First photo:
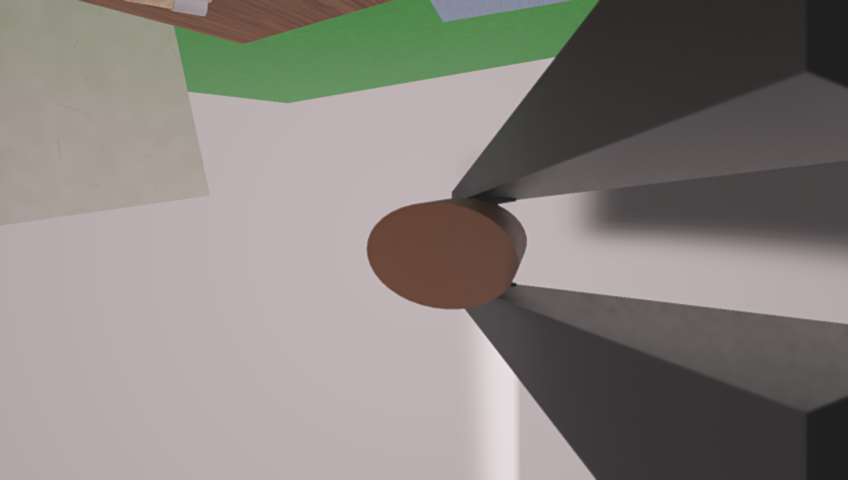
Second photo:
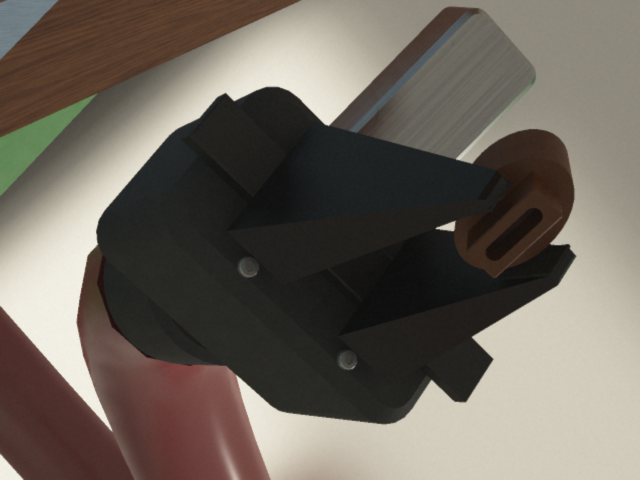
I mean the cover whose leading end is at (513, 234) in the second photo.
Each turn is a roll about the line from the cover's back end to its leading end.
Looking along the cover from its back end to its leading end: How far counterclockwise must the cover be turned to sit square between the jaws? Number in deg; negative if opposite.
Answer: +5.7

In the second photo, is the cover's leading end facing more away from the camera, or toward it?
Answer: Toward

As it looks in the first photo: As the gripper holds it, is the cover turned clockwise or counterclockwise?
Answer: Clockwise

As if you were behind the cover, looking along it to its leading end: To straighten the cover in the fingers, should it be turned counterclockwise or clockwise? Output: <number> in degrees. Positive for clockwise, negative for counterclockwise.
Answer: -5.7
